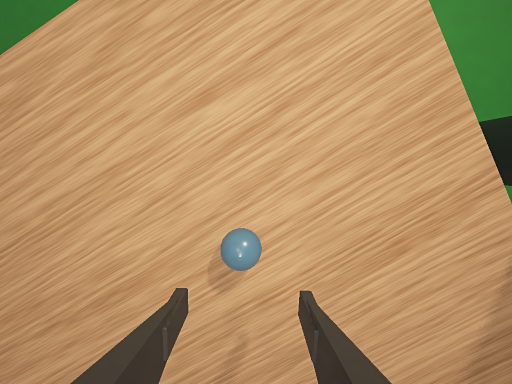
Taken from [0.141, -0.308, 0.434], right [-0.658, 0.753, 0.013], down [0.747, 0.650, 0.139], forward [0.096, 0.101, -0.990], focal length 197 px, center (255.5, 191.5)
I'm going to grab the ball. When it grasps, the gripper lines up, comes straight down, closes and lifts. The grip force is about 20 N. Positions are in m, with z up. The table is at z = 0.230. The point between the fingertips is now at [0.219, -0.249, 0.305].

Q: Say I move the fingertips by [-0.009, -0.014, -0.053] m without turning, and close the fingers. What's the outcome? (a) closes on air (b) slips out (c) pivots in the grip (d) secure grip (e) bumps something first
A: d
